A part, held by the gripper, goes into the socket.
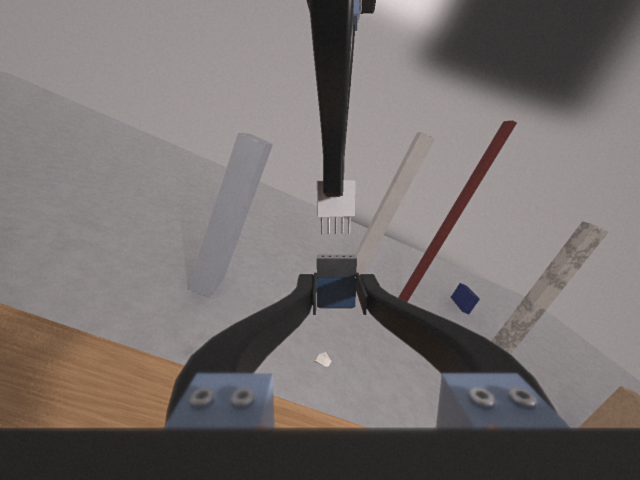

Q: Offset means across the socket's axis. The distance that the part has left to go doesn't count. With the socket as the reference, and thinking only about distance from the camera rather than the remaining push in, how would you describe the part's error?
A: Further from the camera than the target
